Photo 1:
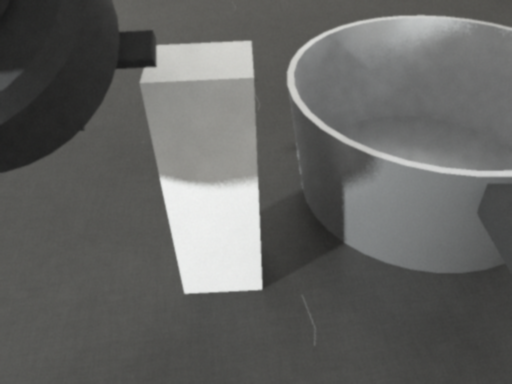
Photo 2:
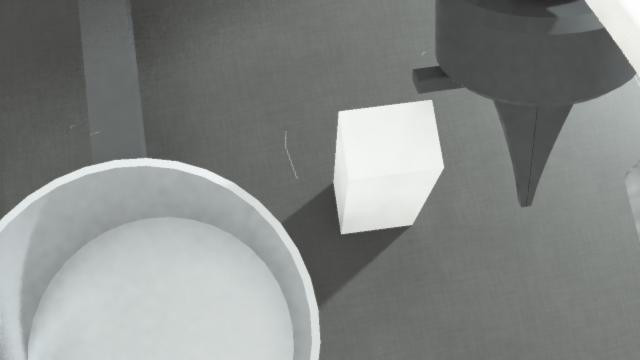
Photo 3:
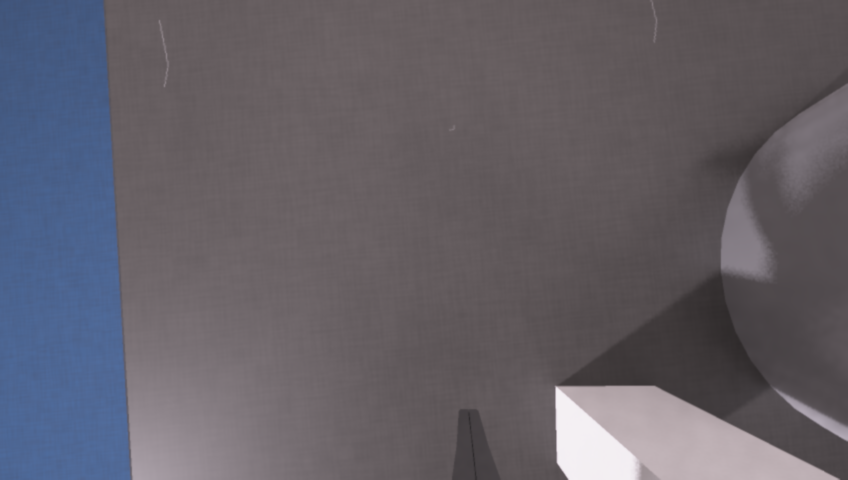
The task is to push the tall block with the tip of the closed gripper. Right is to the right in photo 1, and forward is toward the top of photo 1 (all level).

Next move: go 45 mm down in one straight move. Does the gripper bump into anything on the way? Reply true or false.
true
